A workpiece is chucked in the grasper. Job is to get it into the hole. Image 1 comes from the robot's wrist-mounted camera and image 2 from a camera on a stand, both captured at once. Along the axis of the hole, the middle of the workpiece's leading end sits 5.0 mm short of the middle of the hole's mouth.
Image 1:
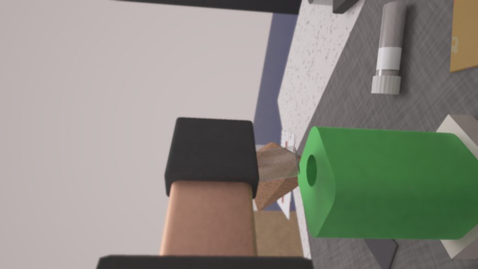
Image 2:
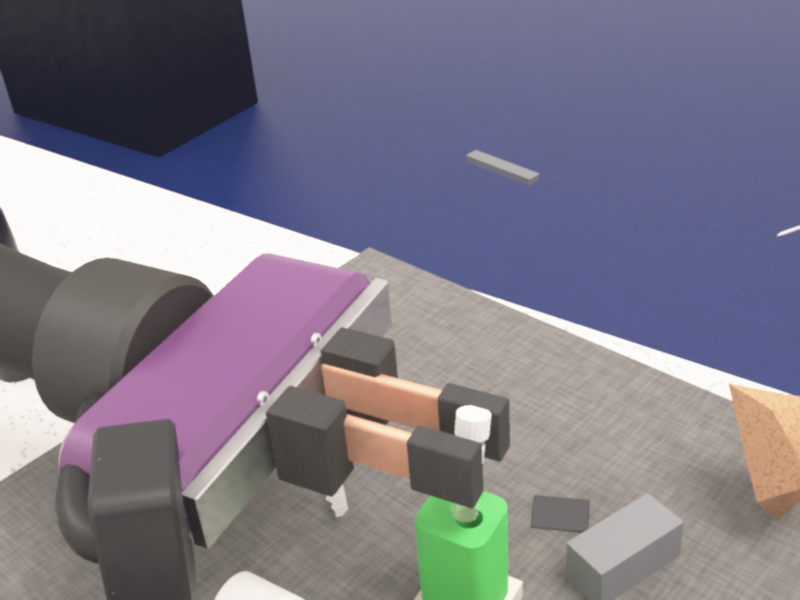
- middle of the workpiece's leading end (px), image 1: (297, 160)
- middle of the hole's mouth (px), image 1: (311, 170)
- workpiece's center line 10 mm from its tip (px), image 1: (262, 165)
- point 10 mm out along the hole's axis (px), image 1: (277, 169)
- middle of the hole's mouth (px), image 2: (469, 517)
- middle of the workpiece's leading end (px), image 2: (464, 515)
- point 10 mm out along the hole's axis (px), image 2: (468, 496)
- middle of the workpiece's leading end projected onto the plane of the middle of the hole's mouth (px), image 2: (464, 525)
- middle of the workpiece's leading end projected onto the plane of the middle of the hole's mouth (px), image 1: (314, 161)

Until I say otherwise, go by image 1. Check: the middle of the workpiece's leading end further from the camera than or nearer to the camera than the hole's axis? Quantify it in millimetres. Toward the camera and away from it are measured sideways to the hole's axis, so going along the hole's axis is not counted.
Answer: 2.6 mm nearer

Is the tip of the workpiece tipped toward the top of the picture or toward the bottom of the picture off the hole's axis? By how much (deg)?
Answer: 11 degrees up

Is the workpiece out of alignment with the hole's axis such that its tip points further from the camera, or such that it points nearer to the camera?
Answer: nearer

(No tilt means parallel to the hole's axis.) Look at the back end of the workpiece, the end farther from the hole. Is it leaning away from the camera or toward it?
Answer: Away

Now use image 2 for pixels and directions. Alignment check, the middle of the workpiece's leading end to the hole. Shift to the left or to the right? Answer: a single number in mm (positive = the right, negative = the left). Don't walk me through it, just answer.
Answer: 1.6
